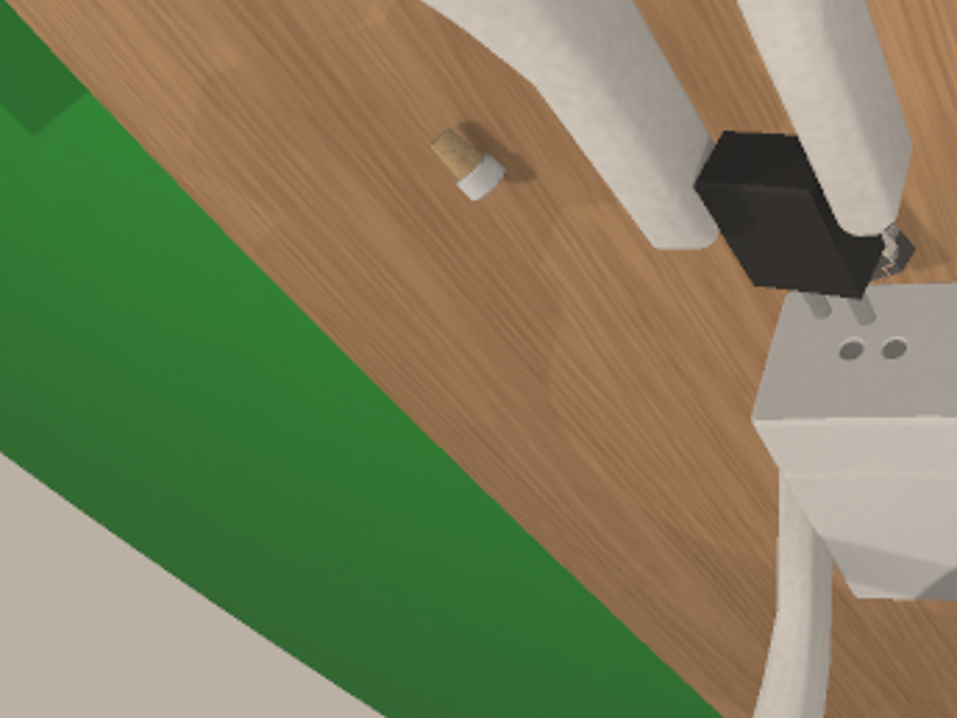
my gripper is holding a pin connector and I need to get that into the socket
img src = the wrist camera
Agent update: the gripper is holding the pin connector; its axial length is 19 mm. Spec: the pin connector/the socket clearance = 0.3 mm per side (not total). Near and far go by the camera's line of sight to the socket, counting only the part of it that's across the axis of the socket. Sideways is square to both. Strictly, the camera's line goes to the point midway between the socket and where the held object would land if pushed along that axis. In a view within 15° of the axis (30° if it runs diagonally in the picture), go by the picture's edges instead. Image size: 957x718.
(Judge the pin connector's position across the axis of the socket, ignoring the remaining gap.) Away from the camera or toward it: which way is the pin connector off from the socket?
toward

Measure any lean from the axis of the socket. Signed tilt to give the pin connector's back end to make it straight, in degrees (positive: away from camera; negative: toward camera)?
+6.6°

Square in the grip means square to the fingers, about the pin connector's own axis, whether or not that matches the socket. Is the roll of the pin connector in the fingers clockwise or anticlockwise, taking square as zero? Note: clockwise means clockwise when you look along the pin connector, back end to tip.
Clockwise

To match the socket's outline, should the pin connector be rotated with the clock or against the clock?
against

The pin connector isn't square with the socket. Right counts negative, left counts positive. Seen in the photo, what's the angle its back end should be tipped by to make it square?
-3.1°

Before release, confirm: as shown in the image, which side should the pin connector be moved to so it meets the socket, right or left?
Right

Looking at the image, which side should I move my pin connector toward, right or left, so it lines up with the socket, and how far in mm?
Right, 1.0 mm

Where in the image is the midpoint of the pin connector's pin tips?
x=844, y=314

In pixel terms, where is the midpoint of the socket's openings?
x=872, y=348

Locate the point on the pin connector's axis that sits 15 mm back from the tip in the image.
x=781, y=193

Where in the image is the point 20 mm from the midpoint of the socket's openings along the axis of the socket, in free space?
x=806, y=172

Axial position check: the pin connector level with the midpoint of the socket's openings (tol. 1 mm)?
No

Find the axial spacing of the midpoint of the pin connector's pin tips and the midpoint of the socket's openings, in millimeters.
8.2 mm

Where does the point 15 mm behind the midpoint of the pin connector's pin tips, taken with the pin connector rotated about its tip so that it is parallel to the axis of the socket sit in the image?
x=788, y=171

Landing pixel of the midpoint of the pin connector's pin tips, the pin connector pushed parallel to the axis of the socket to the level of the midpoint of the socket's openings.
x=869, y=378
